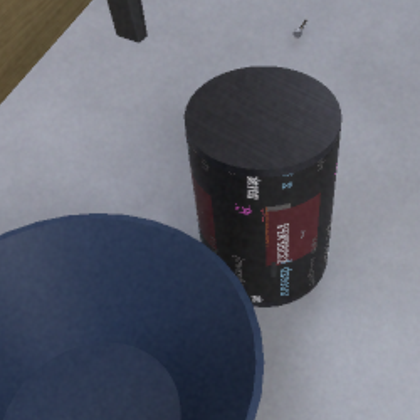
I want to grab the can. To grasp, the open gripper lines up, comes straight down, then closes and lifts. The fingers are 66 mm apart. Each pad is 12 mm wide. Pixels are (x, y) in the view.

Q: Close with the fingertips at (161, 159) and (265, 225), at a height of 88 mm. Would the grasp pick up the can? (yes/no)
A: no
